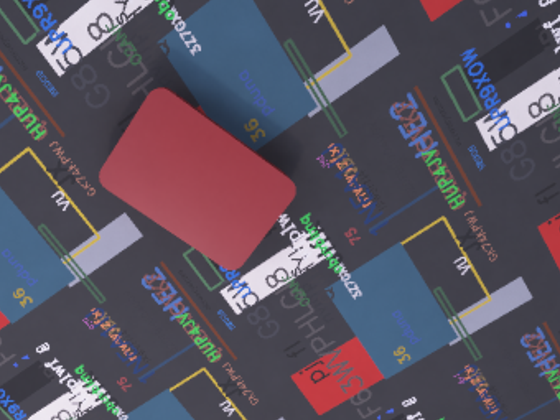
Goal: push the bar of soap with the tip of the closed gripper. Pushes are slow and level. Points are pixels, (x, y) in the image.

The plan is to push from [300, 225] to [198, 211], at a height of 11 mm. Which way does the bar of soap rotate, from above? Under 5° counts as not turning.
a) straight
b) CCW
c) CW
c
